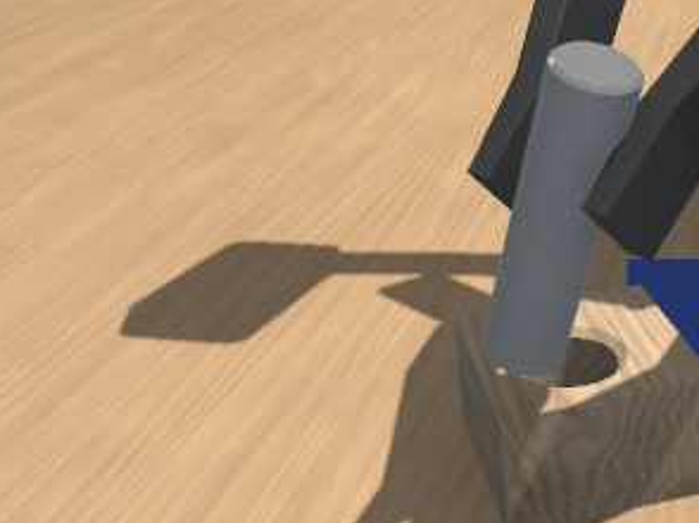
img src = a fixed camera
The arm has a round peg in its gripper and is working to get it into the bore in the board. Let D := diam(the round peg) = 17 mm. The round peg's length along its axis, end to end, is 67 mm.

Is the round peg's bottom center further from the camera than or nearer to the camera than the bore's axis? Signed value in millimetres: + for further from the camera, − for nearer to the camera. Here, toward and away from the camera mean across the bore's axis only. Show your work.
Bottom at (522, 349), bore at (568, 355)
Gap along the axis ≈ 10.1 mm
Pushed straight in, it lands at (525, 392)
Its miss has a component of 35.1 px nearer to the camera
Scale that way ≈ 2.54 px/mm
Offset = 35.1 / 2.54 = 13.8 mm
=> -13.8
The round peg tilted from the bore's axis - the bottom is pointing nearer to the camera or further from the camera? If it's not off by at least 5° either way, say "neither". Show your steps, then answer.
If it were straight, the round peg would be seen about 60° from end-on
It's seen about 48° from end-on
Its tail end leans 60 - 48 = 12° nearer to the camera, so its bottom points further from the camera
=> Further
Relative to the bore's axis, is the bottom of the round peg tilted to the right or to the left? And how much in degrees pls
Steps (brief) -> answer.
Bottom at (522, 349)
50 mm back along its center line: (575, 145)
If it were straight, that would be at (507, 115)
The difference has a component of 66.6 px to the right
At about 5.49 px/mm, that's 66.6 / 5.49 = 12.1 mm
Its tail end leans asin(12.1 / 50) = 14° that way, so its bottom points to the left
=> Left, 14°
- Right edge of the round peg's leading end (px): (558, 354)
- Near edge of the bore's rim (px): (571, 382)
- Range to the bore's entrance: 25.3 cm
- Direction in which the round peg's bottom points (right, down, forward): [-0.18, 0.82, 0.54]
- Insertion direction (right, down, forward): [0.06, 0.93, 0.35]
